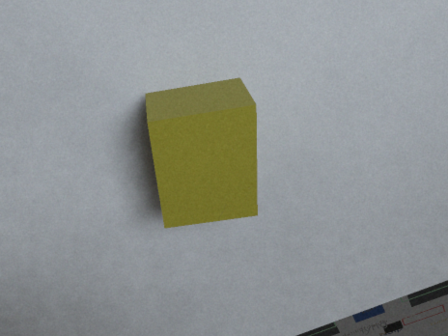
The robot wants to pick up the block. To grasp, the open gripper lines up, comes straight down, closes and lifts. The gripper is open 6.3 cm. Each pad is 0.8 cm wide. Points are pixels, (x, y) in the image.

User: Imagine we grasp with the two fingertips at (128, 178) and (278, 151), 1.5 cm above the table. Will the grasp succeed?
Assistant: Yes
